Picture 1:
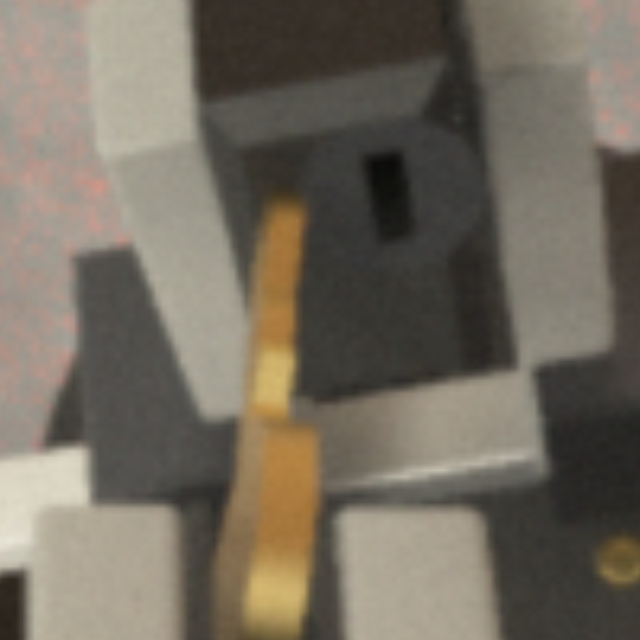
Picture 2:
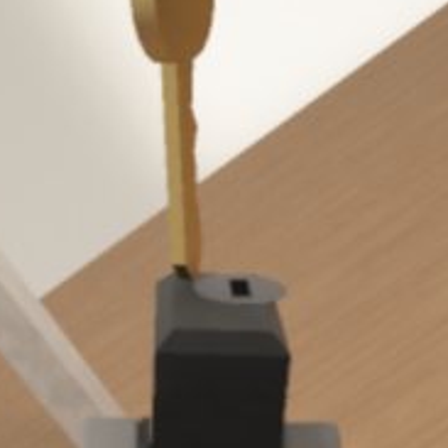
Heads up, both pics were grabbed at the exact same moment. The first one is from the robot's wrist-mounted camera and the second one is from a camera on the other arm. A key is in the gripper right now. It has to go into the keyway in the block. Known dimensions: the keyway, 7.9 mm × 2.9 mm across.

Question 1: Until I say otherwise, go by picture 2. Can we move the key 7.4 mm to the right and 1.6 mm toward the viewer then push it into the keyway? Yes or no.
No. Tilt the key's back end 5 deg to the right, pivoting on its tip. Roll it 22 deg anticlockwise, as seen from its back end. Then make that move, and slide it straight in.

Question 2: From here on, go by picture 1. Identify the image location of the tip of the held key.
(282, 199)

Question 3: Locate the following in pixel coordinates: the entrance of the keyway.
(389, 197)

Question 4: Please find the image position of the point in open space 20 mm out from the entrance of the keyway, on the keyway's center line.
(412, 387)

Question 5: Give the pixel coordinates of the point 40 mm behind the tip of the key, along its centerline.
(250, 620)

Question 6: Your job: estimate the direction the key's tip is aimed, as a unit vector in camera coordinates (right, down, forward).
[0.10, -0.73, 0.67]

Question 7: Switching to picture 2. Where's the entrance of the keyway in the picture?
(240, 288)

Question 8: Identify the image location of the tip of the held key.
(188, 277)

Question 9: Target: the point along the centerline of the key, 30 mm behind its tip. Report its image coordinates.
(178, 48)

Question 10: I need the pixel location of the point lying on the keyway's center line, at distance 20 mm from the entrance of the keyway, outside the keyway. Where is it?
(251, 140)

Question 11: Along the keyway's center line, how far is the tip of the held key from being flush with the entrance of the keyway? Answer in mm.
0.7 mm

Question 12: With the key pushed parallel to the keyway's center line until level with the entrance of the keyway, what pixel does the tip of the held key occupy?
(188, 282)

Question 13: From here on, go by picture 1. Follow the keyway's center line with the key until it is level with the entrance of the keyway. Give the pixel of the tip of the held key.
(281, 193)

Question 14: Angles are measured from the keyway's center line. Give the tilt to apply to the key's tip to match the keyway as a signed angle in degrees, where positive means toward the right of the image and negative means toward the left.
-5°
